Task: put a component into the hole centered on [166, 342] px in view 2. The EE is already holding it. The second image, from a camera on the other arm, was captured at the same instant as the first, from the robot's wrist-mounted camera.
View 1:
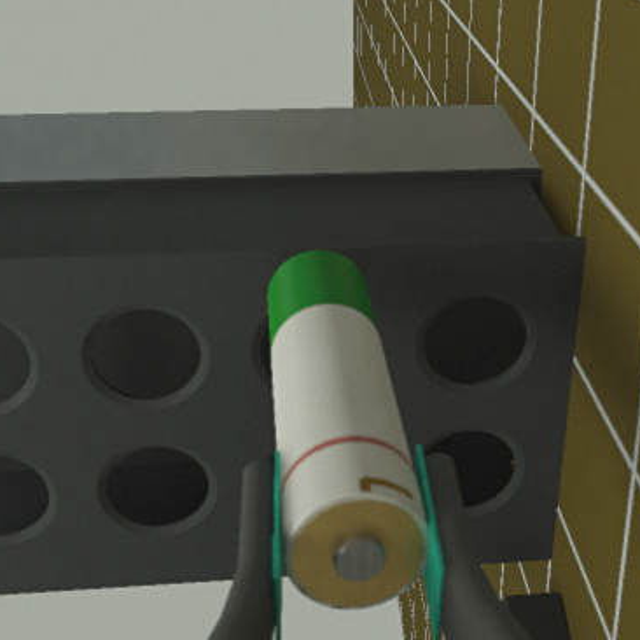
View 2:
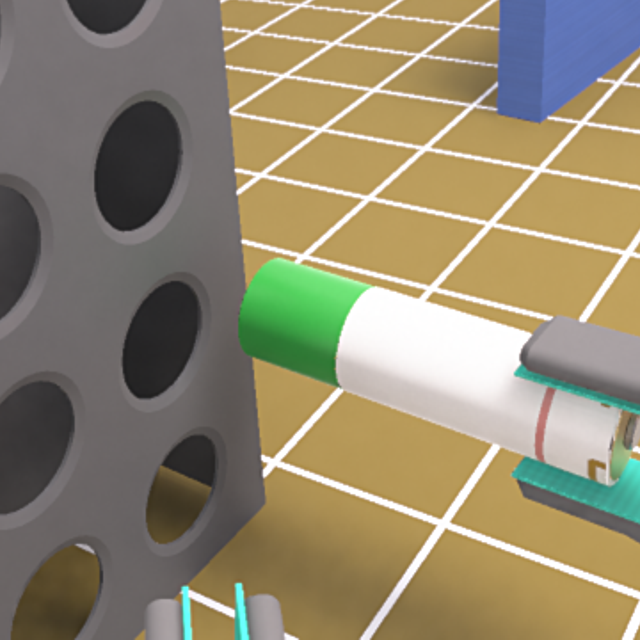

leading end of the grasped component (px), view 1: [317, 293]
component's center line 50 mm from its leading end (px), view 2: [533, 396]
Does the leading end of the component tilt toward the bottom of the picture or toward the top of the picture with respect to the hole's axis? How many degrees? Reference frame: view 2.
0 degrees
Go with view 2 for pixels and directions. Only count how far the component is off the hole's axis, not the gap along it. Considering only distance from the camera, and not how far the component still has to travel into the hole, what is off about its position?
It is too far from the camera
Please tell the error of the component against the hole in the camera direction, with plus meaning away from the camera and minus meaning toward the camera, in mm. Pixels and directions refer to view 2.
+14 mm
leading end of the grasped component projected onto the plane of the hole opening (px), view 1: [315, 272]
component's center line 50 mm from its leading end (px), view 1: [345, 473]
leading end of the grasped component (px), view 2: [265, 307]
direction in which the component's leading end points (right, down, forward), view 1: [-0.13, -0.34, 0.93]
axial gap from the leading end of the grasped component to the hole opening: 8 mm
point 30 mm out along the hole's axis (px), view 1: [320, 451]
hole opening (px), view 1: [313, 350]
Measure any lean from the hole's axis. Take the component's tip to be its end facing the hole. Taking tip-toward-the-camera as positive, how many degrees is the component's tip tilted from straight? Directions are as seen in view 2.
3 degrees
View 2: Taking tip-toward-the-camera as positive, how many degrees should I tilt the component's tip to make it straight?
-3 degrees
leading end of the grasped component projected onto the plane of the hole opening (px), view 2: [229, 295]
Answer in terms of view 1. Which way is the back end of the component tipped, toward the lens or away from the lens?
Toward the lens
